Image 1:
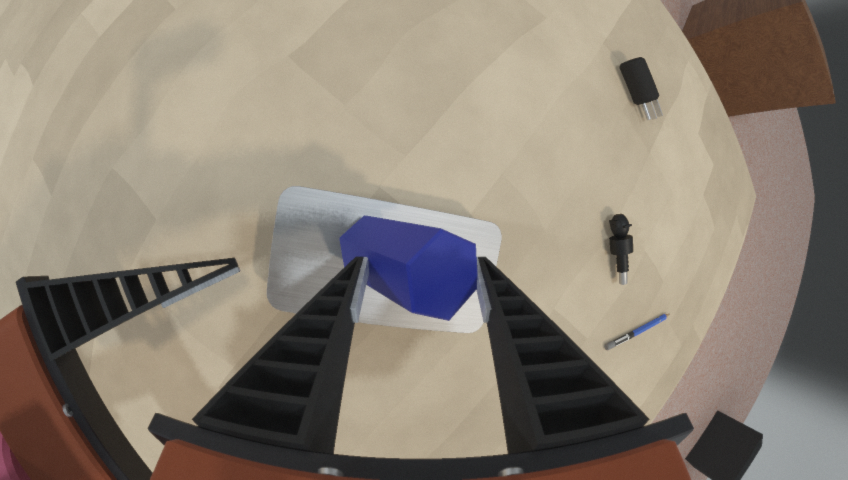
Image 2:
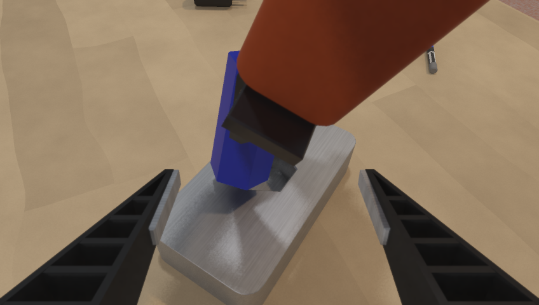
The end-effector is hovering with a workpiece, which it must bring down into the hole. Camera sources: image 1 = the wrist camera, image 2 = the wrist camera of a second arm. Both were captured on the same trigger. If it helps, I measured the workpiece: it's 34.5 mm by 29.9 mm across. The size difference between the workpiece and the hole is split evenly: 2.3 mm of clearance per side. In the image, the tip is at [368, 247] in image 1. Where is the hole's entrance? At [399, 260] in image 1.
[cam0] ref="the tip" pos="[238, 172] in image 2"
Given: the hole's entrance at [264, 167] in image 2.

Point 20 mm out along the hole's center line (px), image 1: [406, 266]
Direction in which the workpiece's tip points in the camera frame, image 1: [-0.54, -0.14, 0.83]
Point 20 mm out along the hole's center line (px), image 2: [265, 145]
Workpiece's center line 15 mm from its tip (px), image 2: [243, 150]
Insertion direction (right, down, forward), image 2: [-0.05, 0.67, 0.74]
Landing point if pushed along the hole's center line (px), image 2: [239, 184]
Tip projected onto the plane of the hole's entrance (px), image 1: [366, 245]
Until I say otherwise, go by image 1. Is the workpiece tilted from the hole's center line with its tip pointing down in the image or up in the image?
Up
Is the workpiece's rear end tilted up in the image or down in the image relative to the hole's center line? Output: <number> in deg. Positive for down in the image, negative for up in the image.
+3
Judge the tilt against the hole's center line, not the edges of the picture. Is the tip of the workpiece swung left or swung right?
It's swung left.
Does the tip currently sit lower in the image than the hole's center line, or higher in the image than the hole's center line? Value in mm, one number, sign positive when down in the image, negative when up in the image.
-8.7
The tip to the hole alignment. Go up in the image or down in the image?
Down
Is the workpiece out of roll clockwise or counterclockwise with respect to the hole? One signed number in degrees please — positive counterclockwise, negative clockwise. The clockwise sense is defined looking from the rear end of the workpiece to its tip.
-11
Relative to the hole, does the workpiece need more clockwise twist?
No.
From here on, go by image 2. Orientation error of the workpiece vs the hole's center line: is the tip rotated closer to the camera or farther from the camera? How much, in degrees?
Closer, 17°
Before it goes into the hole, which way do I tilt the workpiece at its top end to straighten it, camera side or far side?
Camera side
